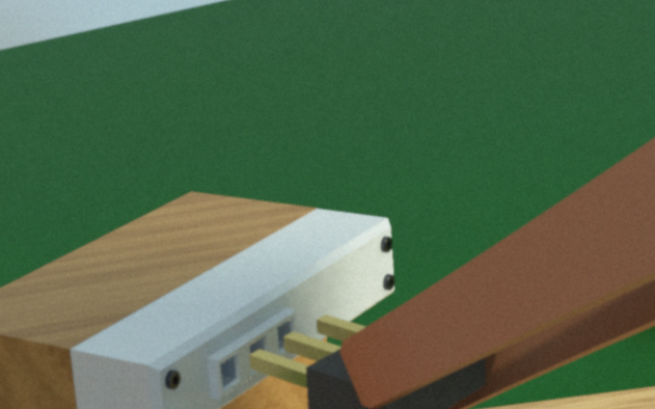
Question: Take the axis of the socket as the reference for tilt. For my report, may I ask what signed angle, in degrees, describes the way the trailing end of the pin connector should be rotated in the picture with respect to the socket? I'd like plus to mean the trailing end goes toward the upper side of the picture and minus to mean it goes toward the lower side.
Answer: +6°
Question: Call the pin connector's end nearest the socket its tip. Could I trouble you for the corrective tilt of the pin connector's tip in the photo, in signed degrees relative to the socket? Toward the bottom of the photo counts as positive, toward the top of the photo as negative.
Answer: +6°
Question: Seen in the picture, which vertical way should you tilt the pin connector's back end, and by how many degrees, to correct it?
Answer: Up, 6°
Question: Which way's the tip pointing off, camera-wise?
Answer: Away from the camera.
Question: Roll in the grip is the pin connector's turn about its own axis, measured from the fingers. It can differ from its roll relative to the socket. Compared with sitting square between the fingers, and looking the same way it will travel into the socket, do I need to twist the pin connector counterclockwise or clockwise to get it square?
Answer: clockwise
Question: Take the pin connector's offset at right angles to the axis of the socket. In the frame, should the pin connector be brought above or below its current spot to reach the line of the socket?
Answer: Below
